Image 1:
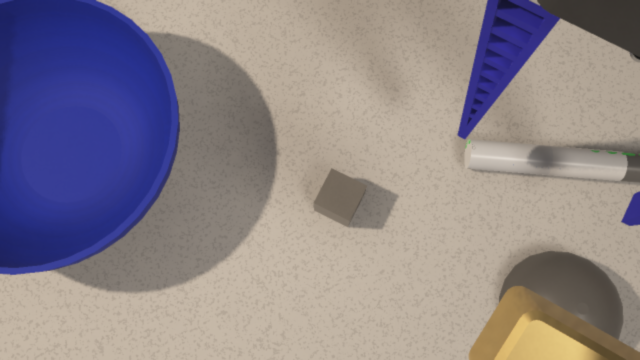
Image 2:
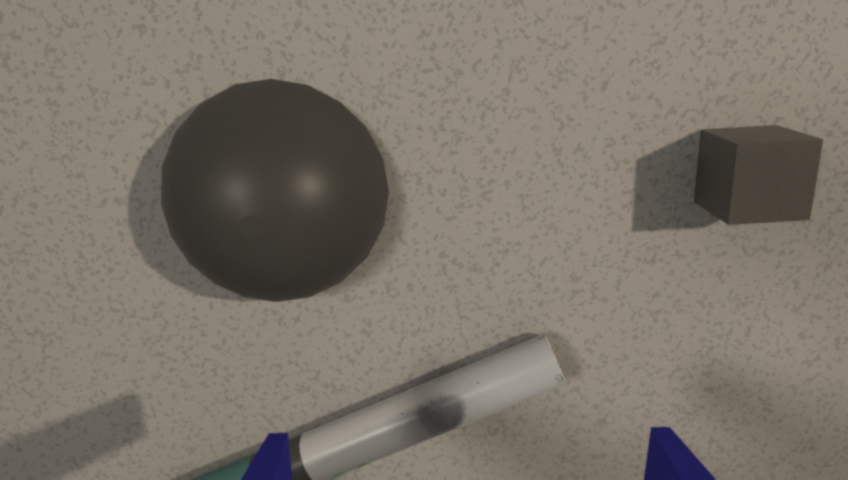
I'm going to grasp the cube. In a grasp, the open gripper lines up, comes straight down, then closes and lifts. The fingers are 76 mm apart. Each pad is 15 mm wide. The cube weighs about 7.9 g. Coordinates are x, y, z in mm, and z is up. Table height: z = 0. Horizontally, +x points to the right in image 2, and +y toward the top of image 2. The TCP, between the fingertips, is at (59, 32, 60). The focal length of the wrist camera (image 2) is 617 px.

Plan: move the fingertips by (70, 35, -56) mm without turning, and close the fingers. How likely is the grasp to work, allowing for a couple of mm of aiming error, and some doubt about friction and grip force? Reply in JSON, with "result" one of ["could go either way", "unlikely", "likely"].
{"result": "could go either way"}

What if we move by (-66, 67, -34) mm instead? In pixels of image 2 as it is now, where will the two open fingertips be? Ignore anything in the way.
(6, 119) and (343, 115)

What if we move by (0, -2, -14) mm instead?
(302, 428) and (624, 423)
